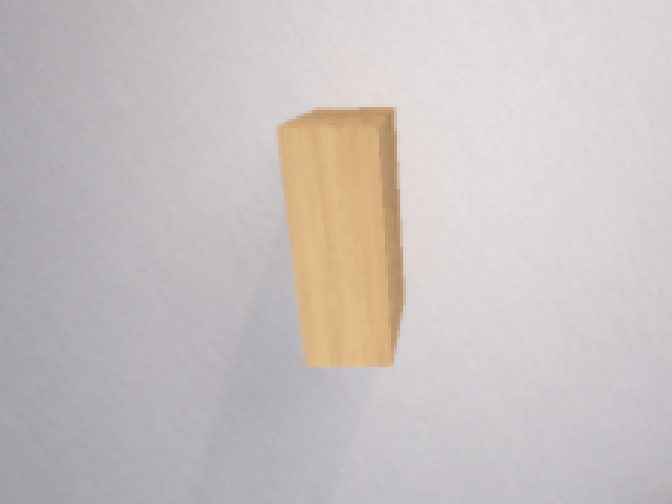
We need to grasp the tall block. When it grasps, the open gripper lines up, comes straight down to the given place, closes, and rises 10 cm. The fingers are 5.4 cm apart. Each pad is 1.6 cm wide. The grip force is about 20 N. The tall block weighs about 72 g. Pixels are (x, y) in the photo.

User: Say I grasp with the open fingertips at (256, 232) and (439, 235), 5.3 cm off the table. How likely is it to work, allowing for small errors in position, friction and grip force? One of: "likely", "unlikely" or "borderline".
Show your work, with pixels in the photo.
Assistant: Way in: clear.
The fingers overlap it by 3.3 cm from their tips.
Width at the pads: 2.4 cm
Once gripped, the pads press on it head-on.
Weight: about 72 g
Center of mass: (352, 229), 0.1 cm horizontally from the middle of where it's gripped
The pads can hold that.
Answer: likely
